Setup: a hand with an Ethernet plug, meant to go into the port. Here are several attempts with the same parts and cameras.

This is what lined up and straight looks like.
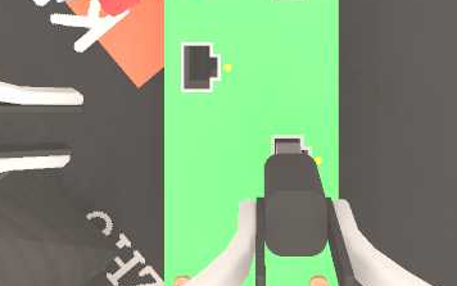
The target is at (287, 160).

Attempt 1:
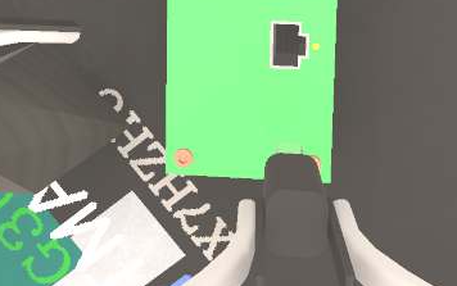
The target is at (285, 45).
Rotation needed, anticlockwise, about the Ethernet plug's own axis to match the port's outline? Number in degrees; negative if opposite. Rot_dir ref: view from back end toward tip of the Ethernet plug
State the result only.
2
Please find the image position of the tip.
(288, 163)
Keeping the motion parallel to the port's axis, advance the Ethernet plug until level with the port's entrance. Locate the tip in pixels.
(289, 147)

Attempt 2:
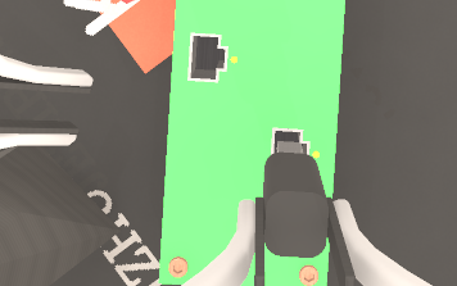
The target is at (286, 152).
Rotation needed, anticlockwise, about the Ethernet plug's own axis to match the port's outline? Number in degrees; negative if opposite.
0
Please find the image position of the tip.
(287, 162)
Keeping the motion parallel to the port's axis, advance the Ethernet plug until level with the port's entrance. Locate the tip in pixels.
(286, 151)
